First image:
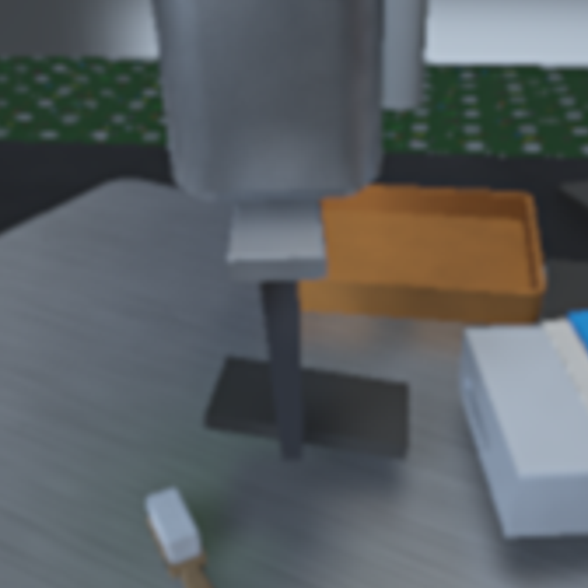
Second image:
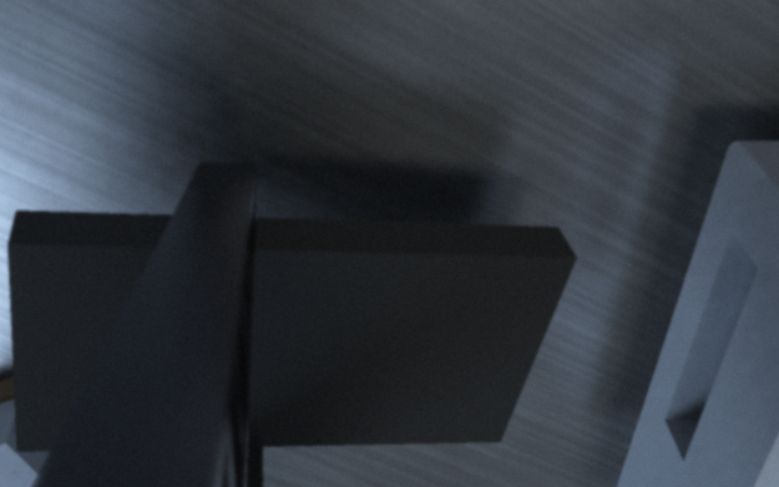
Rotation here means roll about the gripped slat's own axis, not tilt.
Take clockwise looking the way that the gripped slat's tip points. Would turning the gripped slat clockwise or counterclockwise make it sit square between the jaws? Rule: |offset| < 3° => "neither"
neither
